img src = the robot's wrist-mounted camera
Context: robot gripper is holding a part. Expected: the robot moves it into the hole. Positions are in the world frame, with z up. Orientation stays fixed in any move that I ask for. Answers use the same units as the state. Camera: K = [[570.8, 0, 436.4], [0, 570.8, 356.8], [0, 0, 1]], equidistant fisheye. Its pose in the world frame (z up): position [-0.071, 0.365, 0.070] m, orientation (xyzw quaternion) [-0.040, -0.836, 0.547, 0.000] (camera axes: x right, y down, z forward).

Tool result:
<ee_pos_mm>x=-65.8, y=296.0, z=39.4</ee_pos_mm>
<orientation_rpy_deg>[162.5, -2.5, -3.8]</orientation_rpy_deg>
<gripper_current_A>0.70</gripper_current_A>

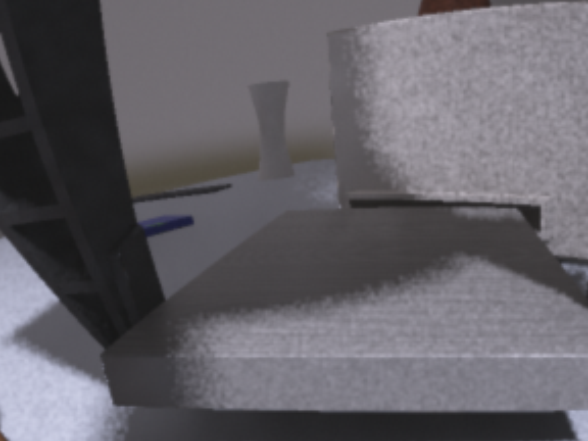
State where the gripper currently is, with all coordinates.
x=-65.8, y=296.0, z=39.4

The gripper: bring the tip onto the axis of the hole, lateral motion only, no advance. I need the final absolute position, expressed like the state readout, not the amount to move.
x=-67.8, y=297.2, z=38.6
